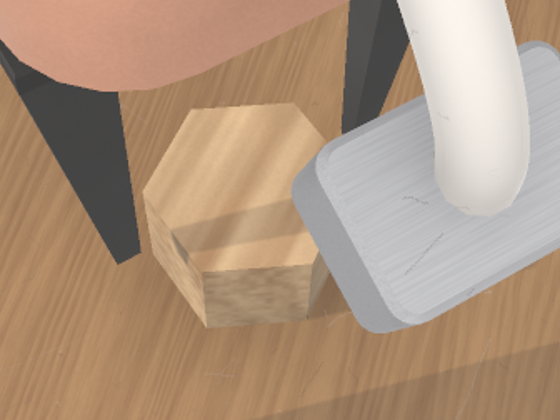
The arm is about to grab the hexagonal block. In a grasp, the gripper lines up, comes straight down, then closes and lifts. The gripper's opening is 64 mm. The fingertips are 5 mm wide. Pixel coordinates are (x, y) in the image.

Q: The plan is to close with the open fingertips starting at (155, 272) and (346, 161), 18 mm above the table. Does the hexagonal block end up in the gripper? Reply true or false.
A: true
